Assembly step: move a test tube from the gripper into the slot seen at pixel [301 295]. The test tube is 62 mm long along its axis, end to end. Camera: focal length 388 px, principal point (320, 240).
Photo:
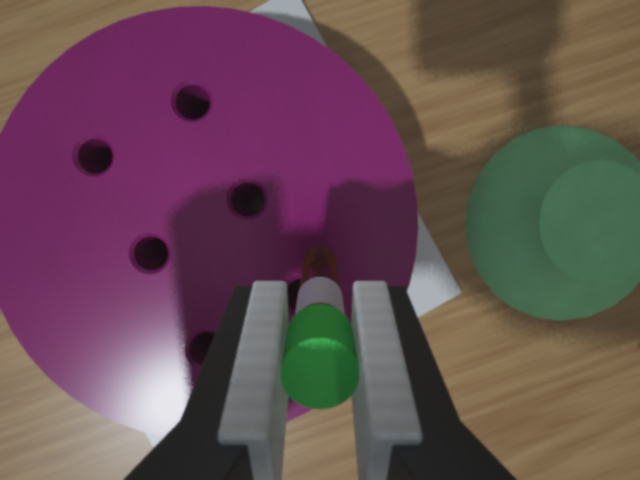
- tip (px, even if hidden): (320, 261)
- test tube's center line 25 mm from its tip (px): (320, 289)
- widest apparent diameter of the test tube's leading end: 30 px
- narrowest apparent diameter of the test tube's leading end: 28 px
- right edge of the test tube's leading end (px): (334, 261)
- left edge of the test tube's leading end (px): (305, 261)
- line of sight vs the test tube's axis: 16°
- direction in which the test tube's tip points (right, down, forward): [0.00, -0.23, 0.97]
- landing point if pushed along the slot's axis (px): (319, 260)
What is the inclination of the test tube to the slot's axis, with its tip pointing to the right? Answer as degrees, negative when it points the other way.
1
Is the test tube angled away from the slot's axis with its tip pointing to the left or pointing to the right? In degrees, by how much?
1° right
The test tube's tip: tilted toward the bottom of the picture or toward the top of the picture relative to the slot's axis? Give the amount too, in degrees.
12° up
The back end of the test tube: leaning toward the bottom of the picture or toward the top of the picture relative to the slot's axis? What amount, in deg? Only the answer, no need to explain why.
12° down
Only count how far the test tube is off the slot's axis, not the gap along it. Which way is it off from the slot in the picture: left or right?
Right
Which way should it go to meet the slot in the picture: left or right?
Left
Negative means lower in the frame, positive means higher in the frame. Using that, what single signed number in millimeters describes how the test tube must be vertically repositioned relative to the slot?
-11.1 mm
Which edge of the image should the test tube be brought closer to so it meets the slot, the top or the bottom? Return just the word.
bottom
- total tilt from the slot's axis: 12°
